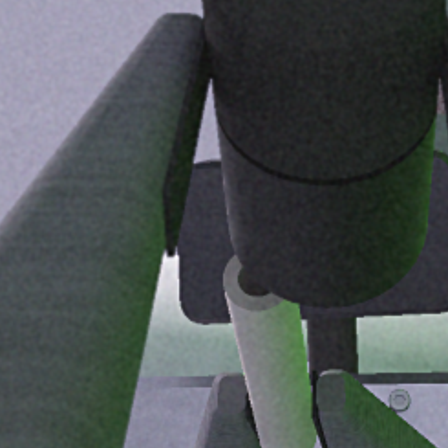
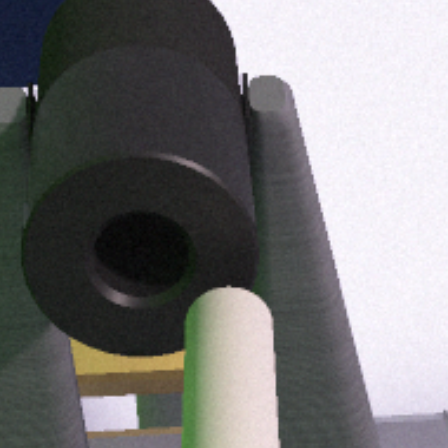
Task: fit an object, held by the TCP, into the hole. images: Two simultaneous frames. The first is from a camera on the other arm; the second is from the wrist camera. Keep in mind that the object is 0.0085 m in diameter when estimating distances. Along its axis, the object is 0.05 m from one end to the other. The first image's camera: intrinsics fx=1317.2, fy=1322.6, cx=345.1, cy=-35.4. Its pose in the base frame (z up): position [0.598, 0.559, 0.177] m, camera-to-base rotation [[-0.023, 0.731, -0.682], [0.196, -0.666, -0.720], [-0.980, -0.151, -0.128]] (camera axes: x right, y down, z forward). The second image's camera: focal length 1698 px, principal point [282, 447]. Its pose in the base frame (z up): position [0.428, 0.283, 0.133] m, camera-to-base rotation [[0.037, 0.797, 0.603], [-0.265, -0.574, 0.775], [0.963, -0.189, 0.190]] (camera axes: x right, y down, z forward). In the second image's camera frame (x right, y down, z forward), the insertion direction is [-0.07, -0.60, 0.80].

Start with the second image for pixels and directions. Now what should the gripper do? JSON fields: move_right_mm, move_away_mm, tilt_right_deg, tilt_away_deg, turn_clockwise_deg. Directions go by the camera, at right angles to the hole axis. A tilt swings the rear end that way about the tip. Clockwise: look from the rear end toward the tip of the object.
{"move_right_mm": -8.3, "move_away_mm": -4.6, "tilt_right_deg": 2, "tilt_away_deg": 3, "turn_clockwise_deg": 0}
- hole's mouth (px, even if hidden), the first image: [328, 219]
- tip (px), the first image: [258, 277]
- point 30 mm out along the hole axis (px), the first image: [330, 340]
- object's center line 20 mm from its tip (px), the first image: [272, 349]
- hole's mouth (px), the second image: [140, 260]
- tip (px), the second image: [228, 325]
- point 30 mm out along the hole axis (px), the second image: [142, 442]
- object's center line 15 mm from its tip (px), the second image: [229, 408]
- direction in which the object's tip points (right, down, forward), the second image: [-0.03, -0.56, 0.83]
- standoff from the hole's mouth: 5.3 mm
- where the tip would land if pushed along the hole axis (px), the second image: [226, 296]
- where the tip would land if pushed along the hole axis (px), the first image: [256, 254]
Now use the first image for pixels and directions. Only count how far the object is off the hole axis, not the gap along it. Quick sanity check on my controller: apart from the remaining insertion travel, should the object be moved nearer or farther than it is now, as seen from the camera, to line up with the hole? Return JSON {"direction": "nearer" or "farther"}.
{"direction": "farther"}
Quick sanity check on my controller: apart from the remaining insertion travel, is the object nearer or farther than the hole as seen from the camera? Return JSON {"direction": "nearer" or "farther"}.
{"direction": "nearer"}
